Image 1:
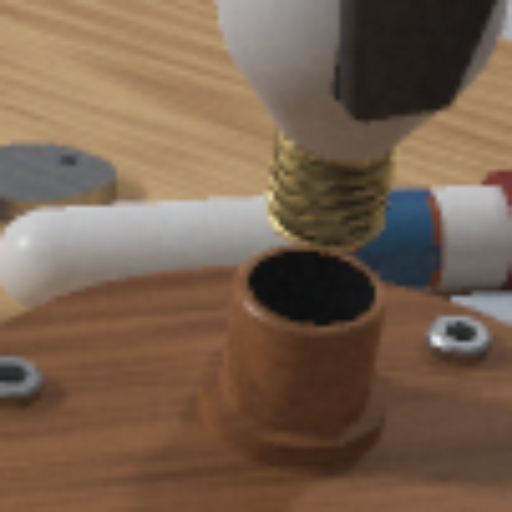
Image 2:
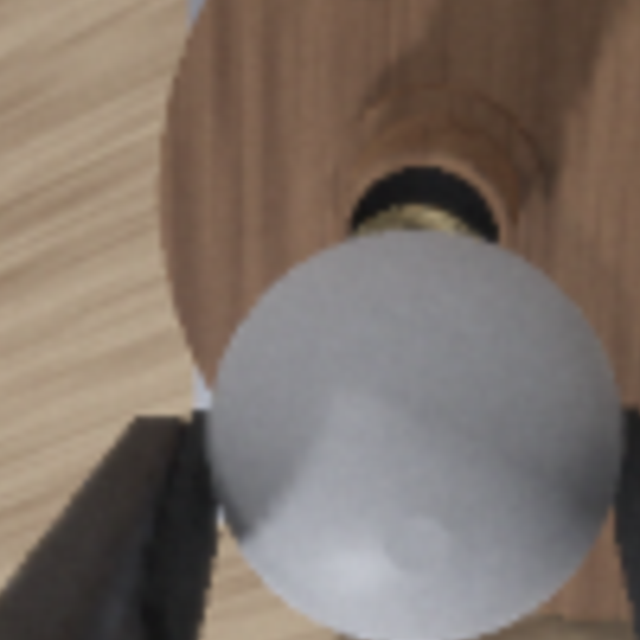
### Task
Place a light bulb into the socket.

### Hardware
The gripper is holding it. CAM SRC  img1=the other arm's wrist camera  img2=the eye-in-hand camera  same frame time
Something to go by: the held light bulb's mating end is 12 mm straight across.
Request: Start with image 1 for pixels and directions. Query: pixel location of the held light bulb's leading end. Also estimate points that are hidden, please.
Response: (324, 216)
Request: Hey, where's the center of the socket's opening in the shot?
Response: (311, 287)
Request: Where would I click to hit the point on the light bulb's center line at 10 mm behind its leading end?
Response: (337, 137)
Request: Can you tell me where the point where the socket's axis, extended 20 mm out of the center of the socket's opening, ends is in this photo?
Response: (340, 120)
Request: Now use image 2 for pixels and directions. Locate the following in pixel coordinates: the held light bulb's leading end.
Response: (414, 273)
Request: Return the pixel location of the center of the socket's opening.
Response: (423, 239)
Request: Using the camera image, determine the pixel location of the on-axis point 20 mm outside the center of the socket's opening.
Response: (399, 325)
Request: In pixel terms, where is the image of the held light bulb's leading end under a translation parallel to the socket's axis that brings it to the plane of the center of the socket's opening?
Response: (423, 238)
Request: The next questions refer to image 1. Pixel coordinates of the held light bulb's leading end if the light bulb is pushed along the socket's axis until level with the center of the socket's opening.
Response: (312, 287)
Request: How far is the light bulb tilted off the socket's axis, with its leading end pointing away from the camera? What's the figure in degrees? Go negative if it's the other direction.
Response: 6.2
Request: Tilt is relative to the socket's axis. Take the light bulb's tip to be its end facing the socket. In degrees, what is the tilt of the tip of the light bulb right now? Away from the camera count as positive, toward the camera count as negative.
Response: +6.2°
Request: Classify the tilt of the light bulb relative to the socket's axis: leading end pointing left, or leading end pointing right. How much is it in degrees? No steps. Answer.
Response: Right, 0.4°
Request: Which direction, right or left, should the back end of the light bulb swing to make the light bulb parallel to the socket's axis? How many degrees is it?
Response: Right, 0.4°
